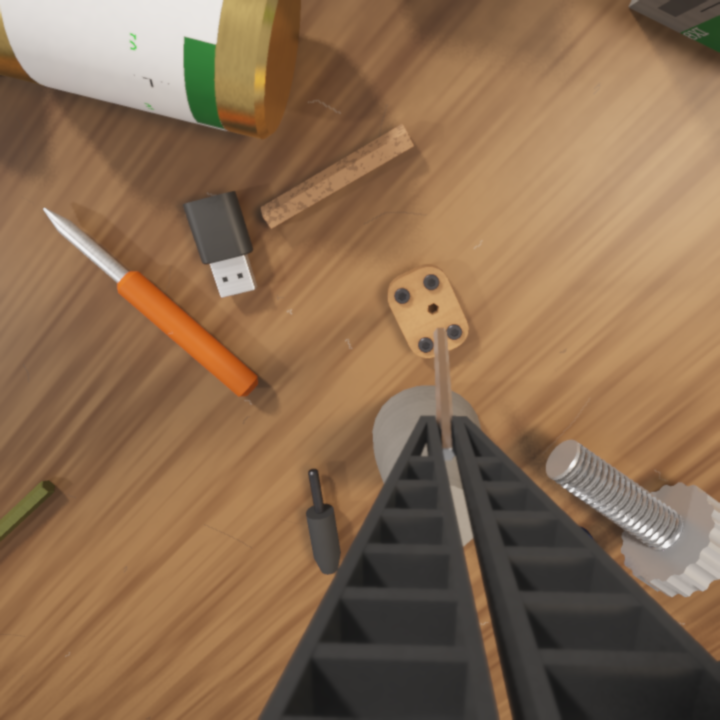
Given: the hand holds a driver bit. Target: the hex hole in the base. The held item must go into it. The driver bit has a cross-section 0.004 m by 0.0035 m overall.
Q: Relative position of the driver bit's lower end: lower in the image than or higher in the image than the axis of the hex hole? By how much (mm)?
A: lower, 1.2 mm
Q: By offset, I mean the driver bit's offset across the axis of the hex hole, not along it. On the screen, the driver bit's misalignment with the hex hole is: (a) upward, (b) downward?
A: (b) downward
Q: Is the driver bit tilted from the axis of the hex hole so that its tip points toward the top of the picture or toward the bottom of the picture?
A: up
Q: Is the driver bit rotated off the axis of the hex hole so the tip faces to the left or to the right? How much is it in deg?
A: right, 3°
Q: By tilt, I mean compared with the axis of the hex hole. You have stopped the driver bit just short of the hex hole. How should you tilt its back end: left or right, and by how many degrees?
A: Right, 3°
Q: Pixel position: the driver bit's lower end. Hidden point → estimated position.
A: (440, 332)
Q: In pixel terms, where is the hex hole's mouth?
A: (433, 309)
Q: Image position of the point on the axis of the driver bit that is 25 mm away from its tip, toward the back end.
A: (442, 378)
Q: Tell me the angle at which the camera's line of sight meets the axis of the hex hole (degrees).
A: 15°
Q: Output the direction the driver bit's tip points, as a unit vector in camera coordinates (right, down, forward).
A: [0.09, -0.53, 0.84]
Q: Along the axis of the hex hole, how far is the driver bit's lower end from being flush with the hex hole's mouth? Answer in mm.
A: Hard to tell from nearly end-on: roughly 17 to 37 mm. A look from the side would settle it.
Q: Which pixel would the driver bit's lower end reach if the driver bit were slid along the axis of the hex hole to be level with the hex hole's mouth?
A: (434, 312)
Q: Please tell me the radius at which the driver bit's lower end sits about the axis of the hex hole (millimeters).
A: 1.3 mm
